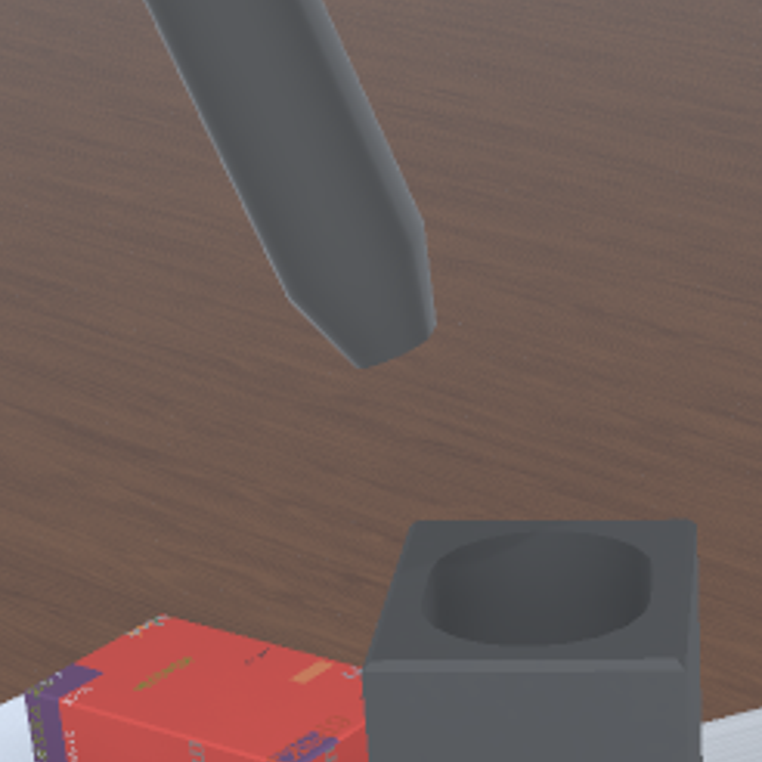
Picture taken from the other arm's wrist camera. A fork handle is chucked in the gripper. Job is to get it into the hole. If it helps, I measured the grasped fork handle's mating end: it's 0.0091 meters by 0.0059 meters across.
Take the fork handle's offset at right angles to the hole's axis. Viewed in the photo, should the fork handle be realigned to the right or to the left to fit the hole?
Right
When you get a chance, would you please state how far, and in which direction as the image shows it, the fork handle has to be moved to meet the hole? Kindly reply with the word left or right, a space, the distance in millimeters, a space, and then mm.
right 6 mm
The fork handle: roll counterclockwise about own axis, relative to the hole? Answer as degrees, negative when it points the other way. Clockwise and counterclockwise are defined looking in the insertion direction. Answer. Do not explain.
0
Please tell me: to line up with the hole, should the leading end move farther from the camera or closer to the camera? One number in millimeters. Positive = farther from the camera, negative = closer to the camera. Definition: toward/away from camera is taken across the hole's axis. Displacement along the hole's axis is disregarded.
2
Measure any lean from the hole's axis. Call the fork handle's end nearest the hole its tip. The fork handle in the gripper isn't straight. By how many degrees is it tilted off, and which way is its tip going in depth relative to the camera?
6°, tip toward the camera
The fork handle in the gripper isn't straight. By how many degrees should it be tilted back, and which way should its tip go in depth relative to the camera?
6°, tip away from the camera
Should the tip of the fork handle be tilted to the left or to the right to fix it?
The tip should be tilted to the left.
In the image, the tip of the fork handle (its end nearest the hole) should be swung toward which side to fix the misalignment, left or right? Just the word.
left
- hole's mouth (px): (538, 585)
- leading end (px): (396, 344)
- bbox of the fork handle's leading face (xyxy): [356, 321, 436, 368]
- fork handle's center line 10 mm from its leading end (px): (294, 127)
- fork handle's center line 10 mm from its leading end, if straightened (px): (379, 112)
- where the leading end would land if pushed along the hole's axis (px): (416, 613)
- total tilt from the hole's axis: 22°
